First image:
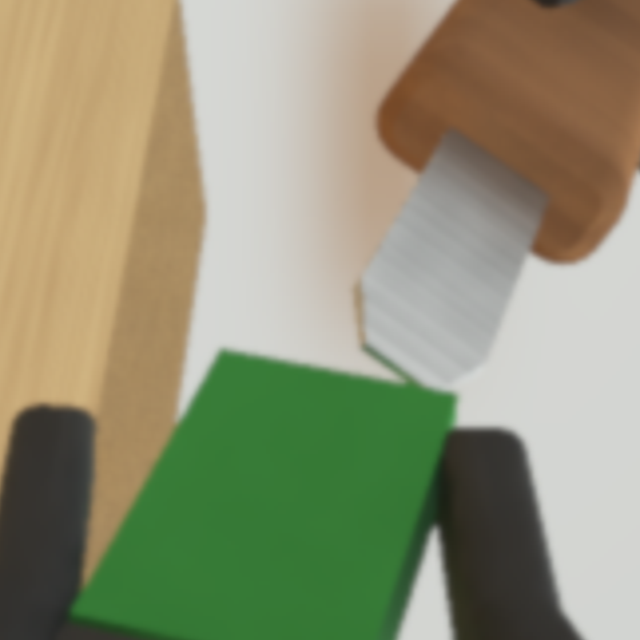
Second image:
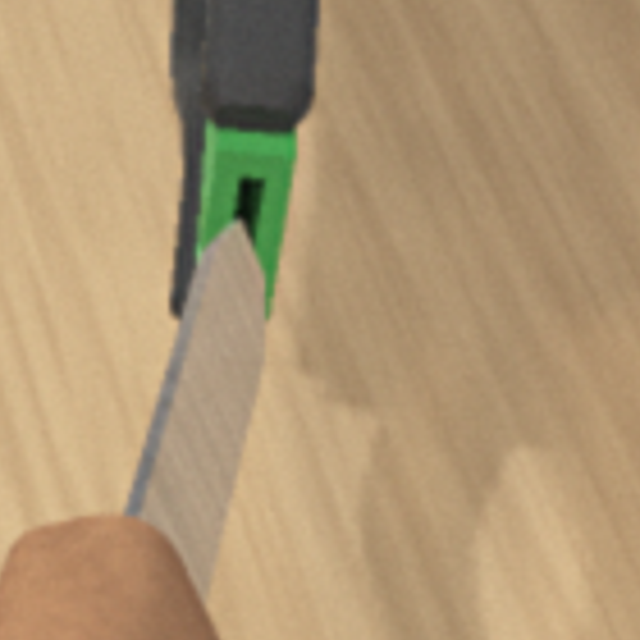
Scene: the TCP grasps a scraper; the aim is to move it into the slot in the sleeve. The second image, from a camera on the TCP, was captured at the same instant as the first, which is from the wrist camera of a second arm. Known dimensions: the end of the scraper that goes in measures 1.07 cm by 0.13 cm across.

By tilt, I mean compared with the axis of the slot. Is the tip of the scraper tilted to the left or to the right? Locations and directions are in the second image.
The tip is tilted to the right.
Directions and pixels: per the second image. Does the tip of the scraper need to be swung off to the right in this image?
No.
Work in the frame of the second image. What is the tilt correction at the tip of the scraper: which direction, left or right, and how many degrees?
Left, 7°
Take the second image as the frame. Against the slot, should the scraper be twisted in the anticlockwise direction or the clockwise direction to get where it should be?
clockwise
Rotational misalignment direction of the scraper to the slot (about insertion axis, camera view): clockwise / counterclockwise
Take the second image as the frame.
counterclockwise
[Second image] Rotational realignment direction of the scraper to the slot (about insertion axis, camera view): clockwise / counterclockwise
clockwise
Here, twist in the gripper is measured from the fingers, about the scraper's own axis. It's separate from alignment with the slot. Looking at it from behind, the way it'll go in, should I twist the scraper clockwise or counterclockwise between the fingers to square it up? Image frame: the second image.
clockwise
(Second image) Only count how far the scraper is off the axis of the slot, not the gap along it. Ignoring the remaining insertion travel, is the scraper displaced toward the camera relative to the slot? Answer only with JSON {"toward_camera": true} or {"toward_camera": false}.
{"toward_camera": true}
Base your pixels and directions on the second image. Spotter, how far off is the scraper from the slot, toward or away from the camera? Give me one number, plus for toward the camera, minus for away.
+2.9 mm
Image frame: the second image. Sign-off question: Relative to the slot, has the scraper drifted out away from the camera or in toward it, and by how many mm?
In toward the camera, 2.9 mm
